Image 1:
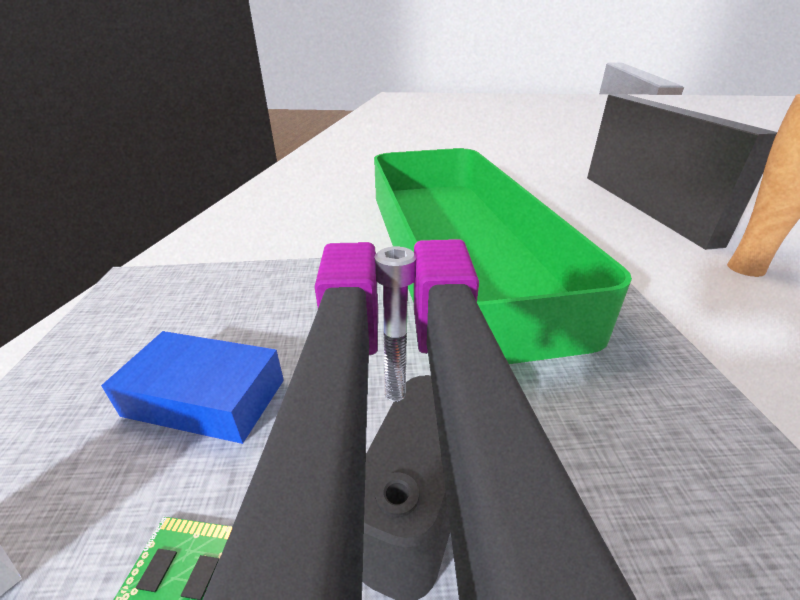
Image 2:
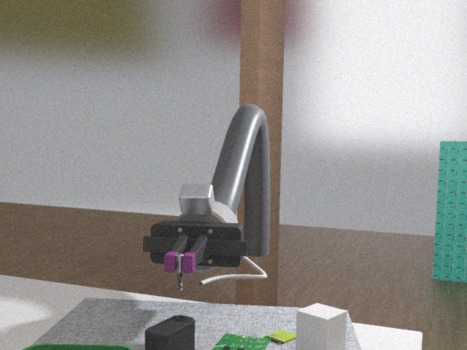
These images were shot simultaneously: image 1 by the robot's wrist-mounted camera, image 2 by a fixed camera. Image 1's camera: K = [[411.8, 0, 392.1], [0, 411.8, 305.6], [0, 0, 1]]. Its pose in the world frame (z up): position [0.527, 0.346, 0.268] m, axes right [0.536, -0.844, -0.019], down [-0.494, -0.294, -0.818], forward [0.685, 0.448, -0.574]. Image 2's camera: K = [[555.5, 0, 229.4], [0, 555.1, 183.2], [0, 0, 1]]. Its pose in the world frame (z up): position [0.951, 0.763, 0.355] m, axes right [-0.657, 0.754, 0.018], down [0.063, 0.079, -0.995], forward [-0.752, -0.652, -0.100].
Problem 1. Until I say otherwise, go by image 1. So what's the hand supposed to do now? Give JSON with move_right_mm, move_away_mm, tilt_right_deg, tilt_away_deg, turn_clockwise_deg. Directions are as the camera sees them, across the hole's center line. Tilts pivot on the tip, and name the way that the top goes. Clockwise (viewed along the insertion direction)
{"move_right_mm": 0.0, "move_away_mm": -6.1, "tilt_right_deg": -1, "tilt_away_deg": -3, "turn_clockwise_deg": 0}
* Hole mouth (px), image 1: [397, 492]
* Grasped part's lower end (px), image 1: [395, 394]
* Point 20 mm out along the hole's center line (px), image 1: [396, 443]
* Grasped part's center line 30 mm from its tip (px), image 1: [395, 279]
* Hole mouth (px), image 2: [181, 317]
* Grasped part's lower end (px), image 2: [180, 289]
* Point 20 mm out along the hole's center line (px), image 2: [181, 297]
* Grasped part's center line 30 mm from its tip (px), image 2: [179, 259]
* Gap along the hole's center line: 29.9 mm
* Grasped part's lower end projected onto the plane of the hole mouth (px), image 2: [179, 319]
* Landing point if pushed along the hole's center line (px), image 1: [396, 471]

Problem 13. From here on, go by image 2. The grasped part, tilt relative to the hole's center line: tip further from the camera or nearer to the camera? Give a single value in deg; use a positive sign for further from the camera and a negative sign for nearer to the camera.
3

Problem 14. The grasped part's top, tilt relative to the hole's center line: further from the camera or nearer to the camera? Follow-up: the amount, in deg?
Nearer, 3°
